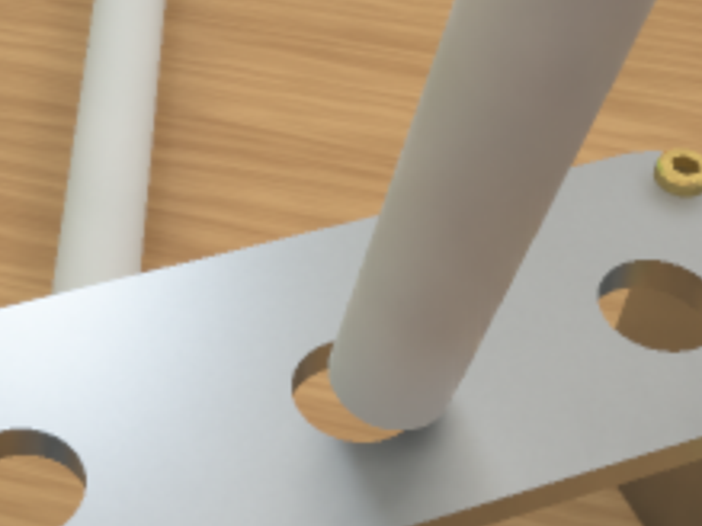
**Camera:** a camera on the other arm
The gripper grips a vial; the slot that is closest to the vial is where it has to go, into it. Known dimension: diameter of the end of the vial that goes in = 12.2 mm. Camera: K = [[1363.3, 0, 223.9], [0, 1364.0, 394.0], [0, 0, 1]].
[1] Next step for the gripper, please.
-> Swing the vial's back end 7° to the left and 5° further from the camera, pivoting on its tip. Shift the vial 2.8 mm to the left. Then push it straight in.
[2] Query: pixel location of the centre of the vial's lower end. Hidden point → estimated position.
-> (388, 380)
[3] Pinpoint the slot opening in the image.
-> (357, 389)
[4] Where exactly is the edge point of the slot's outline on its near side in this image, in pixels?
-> (347, 441)
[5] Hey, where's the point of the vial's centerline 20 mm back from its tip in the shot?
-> (444, 250)
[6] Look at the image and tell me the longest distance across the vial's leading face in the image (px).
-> 116 px
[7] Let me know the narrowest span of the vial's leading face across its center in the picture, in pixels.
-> 93 px
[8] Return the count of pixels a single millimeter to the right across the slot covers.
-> 10.4
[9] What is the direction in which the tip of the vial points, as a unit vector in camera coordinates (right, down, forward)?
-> [-0.13, 0.53, 0.84]
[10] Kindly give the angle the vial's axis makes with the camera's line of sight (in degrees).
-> 36°
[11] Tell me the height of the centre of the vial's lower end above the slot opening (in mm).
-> 1.7 mm
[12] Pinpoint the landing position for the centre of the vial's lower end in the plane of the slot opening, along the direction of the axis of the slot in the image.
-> (386, 392)
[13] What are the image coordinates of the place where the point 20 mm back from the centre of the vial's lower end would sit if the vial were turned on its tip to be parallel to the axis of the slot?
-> (416, 230)
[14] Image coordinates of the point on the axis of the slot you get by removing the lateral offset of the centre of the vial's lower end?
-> (359, 377)
